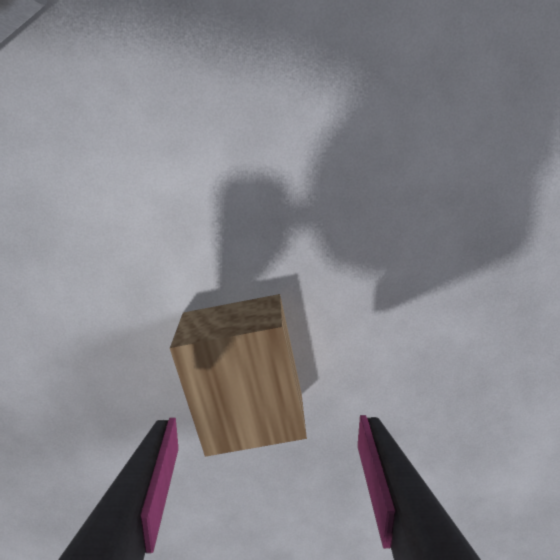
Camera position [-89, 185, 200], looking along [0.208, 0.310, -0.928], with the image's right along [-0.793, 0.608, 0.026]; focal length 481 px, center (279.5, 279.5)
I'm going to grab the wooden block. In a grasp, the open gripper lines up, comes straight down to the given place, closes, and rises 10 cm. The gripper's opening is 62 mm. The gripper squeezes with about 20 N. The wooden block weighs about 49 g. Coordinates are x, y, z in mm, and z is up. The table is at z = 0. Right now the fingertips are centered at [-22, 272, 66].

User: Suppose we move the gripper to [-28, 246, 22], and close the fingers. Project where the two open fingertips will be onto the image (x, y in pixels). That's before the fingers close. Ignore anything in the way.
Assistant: [163, 311] and [314, 310]

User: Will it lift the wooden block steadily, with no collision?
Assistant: No.

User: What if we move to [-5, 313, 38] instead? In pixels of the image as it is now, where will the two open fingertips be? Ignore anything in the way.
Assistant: [224, 468] and [367, 466]

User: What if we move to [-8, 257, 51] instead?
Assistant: [130, 398] and [298, 396]

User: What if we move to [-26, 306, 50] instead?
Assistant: [250, 453] and [406, 451]
